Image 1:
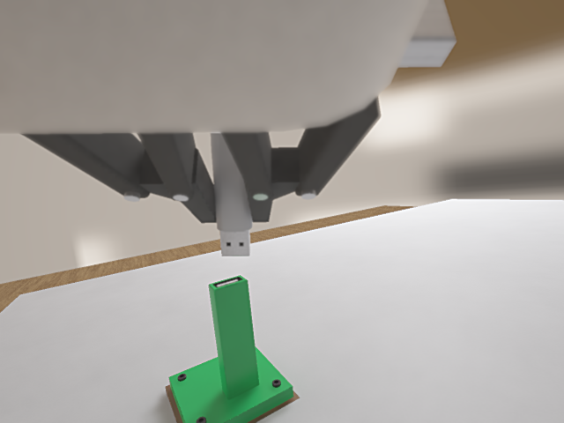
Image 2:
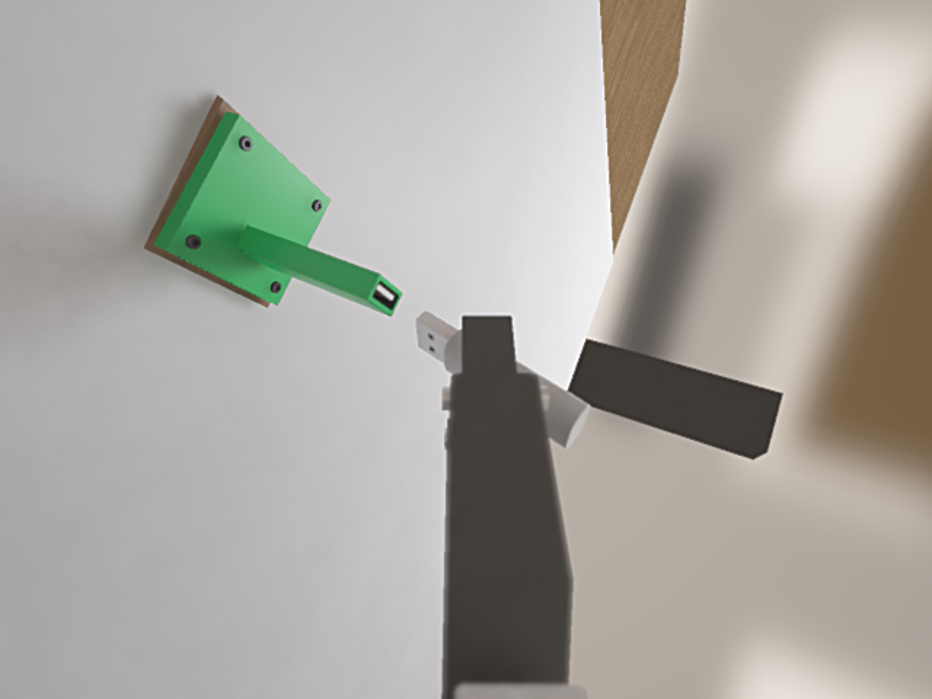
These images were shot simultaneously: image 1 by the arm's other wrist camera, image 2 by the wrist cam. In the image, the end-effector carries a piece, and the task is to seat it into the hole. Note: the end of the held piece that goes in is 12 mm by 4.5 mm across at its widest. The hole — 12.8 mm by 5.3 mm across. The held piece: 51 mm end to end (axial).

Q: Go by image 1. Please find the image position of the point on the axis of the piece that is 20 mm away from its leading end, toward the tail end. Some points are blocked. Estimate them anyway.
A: (233,209)

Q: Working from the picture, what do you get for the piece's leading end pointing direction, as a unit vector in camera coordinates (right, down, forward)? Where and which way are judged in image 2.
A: [-0.78, -0.49, 0.40]

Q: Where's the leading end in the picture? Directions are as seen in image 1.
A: (236,254)

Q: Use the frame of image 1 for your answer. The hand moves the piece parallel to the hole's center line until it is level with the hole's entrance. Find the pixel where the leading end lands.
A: (239,282)

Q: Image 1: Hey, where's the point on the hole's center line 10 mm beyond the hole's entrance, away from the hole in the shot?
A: (225,260)

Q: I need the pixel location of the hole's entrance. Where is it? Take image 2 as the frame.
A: (386,296)

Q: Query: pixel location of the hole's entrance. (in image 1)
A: (228,281)

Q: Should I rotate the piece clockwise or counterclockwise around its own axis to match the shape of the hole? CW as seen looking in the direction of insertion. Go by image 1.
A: counterclockwise

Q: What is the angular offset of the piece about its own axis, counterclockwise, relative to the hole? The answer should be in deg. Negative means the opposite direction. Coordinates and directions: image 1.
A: -30

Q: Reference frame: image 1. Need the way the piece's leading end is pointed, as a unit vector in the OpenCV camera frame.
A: [0.01, 0.95, 0.31]

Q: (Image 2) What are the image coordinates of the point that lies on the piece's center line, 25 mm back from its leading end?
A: (492,373)

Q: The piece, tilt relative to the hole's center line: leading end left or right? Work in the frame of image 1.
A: left

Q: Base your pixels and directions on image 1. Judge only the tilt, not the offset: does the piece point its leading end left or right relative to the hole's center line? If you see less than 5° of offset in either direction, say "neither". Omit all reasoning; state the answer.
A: neither

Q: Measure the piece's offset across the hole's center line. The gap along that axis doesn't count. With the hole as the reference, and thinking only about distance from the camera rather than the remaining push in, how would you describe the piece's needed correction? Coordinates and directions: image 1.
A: Further from the camera

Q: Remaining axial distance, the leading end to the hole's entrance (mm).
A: 13 mm

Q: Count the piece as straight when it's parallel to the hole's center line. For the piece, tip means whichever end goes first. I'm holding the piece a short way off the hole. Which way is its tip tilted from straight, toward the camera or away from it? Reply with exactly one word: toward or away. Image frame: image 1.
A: away

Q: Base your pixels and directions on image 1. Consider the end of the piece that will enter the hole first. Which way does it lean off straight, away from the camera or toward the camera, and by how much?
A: Away from the camera, 9°

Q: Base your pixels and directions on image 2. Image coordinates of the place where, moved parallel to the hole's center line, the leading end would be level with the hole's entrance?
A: (385,314)

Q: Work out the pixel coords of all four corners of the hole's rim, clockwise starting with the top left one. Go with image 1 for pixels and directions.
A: (212,284), (238,276), (243,279), (216,287)

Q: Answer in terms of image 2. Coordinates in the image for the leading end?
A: (421,328)

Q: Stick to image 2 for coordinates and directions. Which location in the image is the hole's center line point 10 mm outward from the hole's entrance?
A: (414,307)
